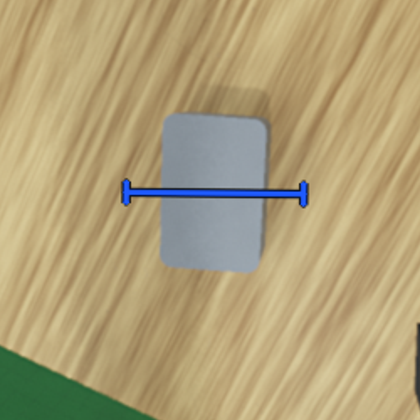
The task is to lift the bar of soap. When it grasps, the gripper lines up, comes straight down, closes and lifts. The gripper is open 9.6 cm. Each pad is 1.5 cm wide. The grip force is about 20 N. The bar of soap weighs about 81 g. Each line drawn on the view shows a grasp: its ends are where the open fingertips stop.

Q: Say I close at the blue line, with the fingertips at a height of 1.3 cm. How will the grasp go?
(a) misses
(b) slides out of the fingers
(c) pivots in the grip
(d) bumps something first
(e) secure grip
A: e
